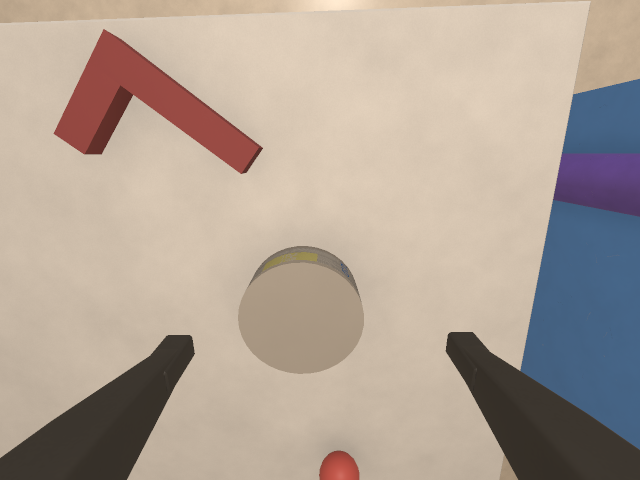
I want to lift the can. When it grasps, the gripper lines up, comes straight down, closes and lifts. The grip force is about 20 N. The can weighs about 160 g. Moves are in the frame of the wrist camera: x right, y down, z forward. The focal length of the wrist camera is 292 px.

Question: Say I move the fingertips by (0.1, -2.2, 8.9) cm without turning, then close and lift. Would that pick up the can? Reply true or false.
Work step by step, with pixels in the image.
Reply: Open fingertips: (253, 262) and (389, 261)
Their height above the table: 2.7 cm
Way in: clear.
The fingers overlap it by 0.8 cm from their tips.
They only catch its edge, so the first finger pushes it aside.
Answer: false
